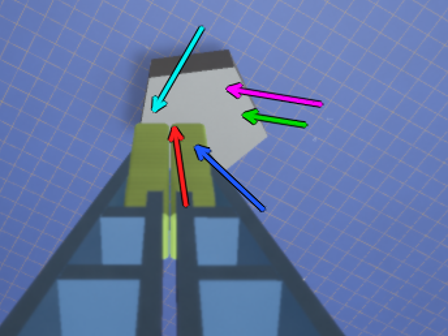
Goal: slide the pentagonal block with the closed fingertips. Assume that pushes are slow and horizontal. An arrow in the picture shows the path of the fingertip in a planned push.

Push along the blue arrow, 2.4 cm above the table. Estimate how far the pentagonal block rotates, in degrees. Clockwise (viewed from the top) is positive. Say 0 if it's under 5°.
20
